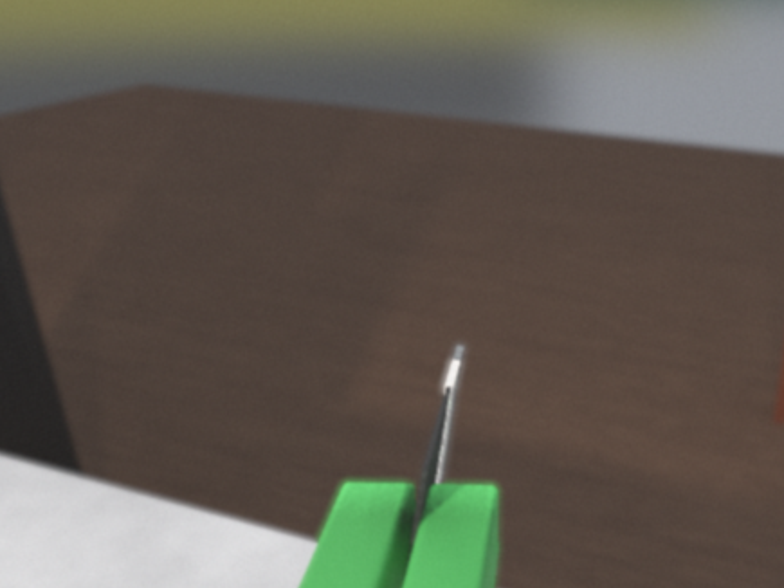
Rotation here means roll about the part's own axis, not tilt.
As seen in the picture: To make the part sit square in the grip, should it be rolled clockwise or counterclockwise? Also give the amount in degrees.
counterclockwise, 10 deg
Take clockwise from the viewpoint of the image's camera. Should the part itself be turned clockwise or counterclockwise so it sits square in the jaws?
counterclockwise
